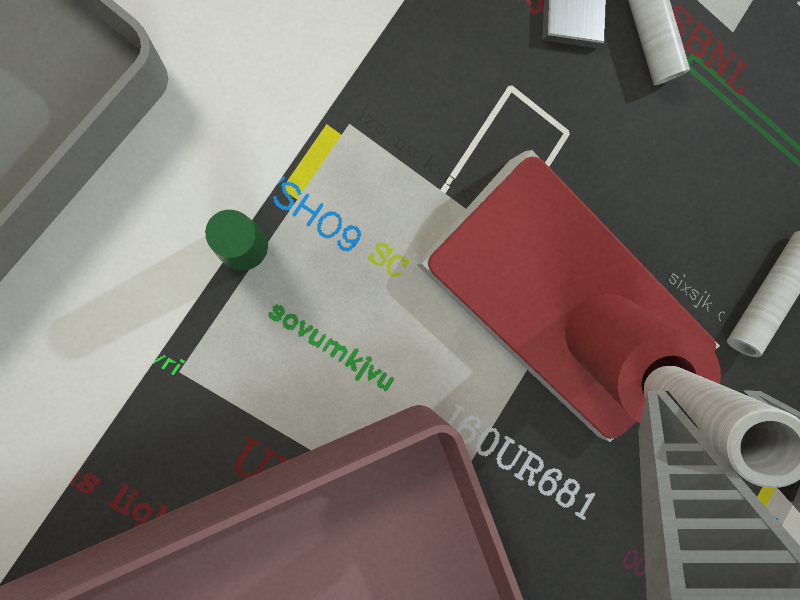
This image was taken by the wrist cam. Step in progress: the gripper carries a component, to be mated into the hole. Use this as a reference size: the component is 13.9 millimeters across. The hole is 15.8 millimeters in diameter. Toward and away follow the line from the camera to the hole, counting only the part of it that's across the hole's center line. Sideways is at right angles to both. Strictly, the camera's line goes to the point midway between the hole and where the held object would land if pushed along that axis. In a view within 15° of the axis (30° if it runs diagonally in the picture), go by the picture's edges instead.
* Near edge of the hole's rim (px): (649, 365)
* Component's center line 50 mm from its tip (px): (750, 436)
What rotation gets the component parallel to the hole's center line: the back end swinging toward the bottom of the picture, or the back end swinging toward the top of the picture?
Down
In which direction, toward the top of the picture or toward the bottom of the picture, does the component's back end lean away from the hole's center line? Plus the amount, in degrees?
Up, 3 deg
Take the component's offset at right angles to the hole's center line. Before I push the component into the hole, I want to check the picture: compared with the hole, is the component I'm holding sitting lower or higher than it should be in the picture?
lower
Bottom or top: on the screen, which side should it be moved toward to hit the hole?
top
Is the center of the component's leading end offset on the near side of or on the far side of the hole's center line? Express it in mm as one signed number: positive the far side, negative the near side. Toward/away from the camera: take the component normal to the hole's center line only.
-0.5
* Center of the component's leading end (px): (670, 390)
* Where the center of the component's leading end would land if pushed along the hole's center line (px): (663, 385)
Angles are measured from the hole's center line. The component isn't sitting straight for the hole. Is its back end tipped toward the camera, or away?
Toward
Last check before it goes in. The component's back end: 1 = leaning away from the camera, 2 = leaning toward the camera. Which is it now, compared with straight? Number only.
2
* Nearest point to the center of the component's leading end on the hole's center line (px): (675, 386)
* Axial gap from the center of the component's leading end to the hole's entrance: 3.7 mm
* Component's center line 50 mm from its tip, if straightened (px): (798, 493)
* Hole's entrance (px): (669, 381)
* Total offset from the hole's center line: 1.8 mm
